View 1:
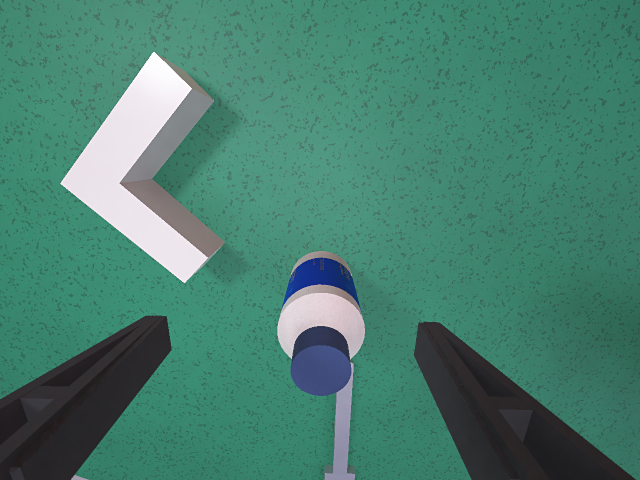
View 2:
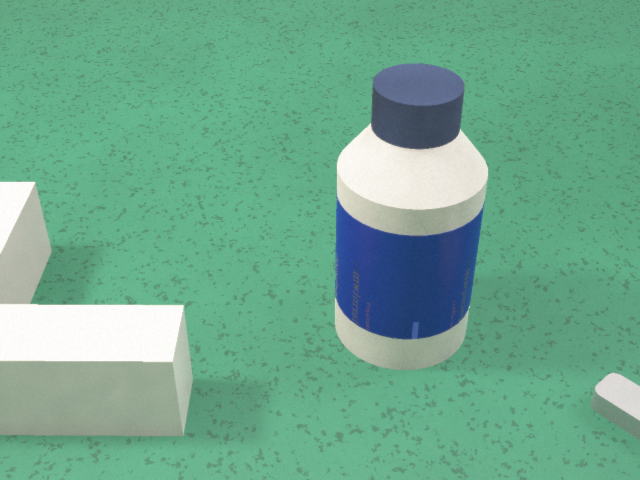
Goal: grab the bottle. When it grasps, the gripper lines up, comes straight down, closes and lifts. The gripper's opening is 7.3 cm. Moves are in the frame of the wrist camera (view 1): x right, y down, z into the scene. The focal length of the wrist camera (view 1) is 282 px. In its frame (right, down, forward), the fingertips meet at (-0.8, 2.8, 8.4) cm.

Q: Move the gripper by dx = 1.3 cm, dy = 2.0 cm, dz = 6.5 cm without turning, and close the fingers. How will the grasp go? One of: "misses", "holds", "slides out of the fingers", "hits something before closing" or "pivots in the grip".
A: holds

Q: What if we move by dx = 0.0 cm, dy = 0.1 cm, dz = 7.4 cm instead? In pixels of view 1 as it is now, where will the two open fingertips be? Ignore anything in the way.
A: (240, 290) and (370, 294)

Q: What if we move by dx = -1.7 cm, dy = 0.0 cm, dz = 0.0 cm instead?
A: (114, 332) and (359, 338)

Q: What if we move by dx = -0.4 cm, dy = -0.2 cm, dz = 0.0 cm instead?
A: (155, 327) and (400, 333)
